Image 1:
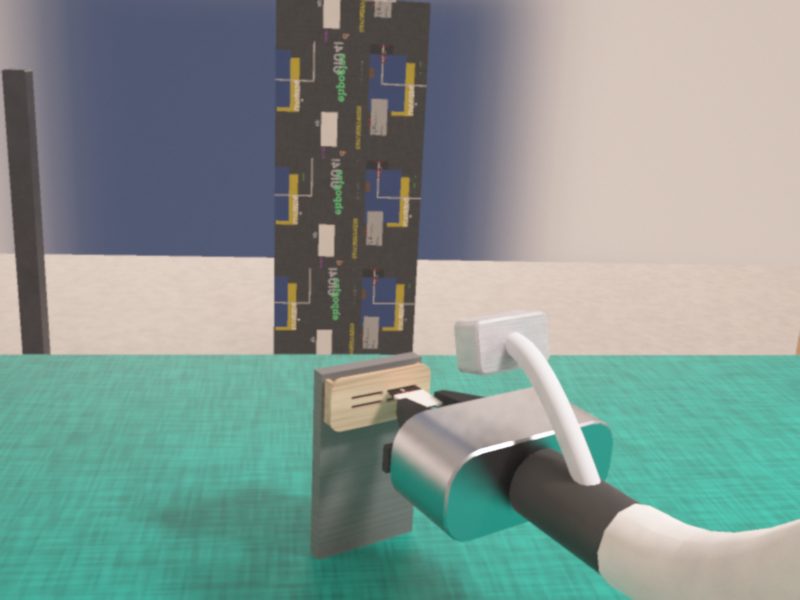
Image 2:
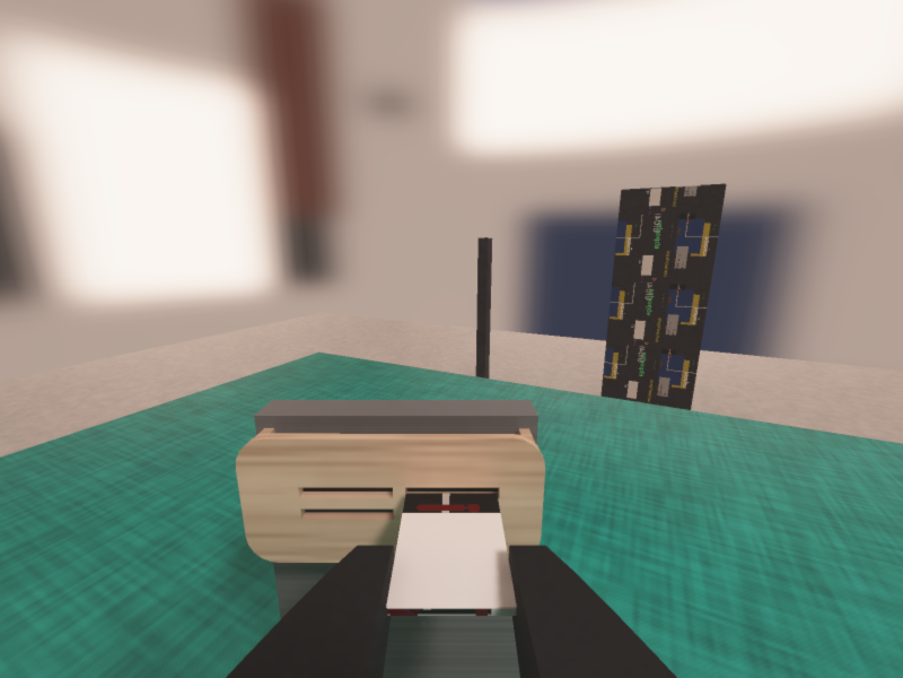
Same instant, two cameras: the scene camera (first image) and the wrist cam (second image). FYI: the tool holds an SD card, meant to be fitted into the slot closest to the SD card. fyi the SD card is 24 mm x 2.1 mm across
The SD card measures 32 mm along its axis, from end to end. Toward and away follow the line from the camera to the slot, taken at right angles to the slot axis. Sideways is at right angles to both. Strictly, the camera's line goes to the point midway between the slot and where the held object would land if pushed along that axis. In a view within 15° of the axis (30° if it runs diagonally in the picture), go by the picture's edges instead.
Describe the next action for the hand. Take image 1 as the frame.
It's lined up and straight, so push it straight in.
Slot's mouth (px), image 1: (401, 389)
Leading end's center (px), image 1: (402, 389)
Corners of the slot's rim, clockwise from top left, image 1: (386, 389), (416, 384), (416, 388), (386, 394)
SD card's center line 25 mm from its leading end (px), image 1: (422, 403)
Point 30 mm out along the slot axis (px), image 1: (425, 403)
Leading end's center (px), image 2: (451, 496)
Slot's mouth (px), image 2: (452, 493)
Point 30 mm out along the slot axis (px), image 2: (452, 590)
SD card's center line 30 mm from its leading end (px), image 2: (451, 602)
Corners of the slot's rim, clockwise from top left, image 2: (405, 487), (499, 487), (499, 498), (405, 498)
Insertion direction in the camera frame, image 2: [0.00, -0.24, 0.97]
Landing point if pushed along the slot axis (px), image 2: (451, 493)
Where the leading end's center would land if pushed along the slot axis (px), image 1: (401, 389)
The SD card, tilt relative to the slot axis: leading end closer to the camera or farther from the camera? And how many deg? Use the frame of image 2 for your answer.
Closer, 2.4°
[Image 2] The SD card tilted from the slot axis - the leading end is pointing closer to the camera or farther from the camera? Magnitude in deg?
Closer, 2.4°
